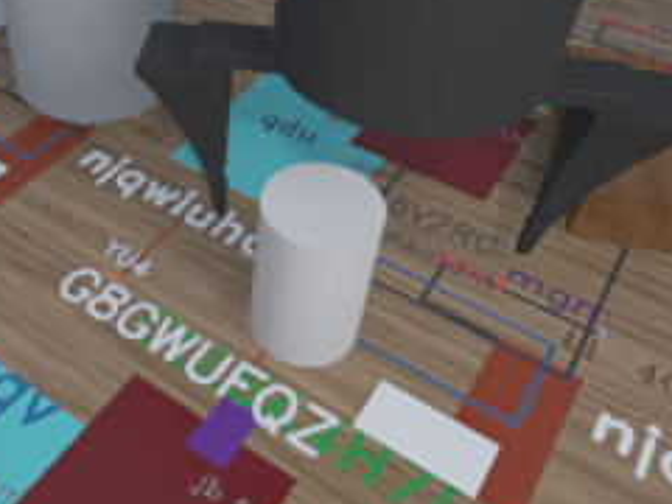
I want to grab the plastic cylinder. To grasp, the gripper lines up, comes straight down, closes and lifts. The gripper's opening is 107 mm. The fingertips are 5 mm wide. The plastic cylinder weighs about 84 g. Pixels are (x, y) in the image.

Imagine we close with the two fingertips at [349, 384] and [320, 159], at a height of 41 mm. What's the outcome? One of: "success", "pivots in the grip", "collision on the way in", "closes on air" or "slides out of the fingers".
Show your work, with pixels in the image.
Way in: clear.
The fingers overlap it by 25 mm from their tips.
Width at the pads: 41 mm
Once gripped, the pads press on it about 10° from head-on.
Weight: about 84 g
Center of mass: [312, 267], 6 mm horizontally from the middle of where it's gripped
The pads can hold that.
Answer: success
